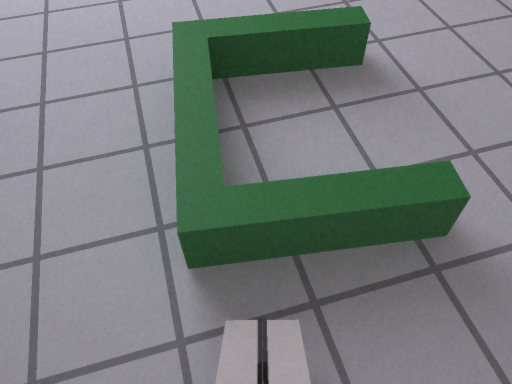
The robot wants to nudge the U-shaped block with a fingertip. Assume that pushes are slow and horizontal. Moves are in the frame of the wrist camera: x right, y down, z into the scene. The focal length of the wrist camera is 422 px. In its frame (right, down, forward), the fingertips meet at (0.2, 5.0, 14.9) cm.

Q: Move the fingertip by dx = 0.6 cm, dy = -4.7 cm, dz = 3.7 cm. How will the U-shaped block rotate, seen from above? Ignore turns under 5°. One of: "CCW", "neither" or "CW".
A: neither

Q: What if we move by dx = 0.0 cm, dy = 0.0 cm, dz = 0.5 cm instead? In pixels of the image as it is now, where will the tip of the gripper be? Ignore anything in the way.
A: (262, 328)

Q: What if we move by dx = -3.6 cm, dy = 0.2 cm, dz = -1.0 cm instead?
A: (153, 350)

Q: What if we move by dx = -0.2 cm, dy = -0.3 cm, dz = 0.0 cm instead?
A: (256, 325)
